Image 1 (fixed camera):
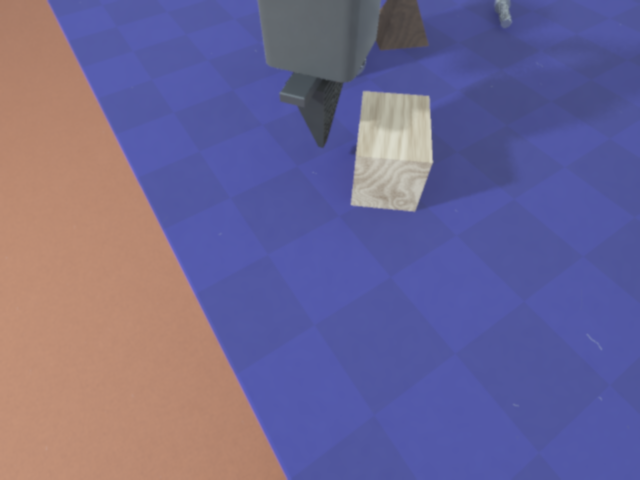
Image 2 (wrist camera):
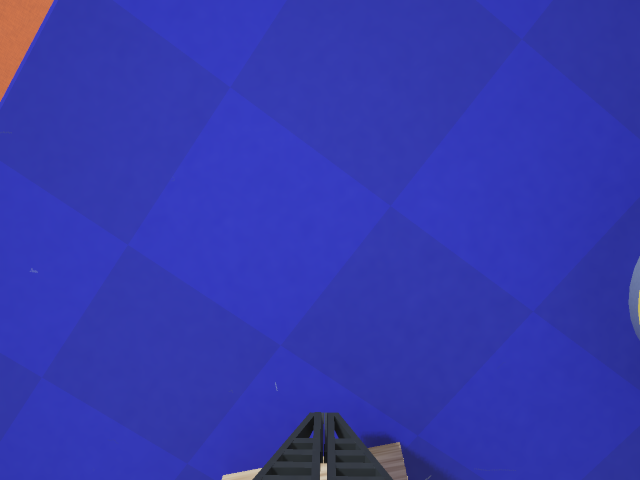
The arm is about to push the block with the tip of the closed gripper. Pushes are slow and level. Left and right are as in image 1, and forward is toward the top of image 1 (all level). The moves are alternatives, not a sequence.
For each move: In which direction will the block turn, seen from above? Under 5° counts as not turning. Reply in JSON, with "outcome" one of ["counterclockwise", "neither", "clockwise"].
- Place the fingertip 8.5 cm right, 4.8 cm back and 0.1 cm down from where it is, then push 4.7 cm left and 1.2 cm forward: {"outcome": "clockwise"}
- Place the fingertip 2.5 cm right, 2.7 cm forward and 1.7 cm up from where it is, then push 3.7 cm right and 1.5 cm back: {"outcome": "clockwise"}
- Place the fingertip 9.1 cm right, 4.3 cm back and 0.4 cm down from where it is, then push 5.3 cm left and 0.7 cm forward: {"outcome": "clockwise"}
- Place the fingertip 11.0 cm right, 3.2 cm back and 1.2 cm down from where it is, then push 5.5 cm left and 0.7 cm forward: {"outcome": "clockwise"}
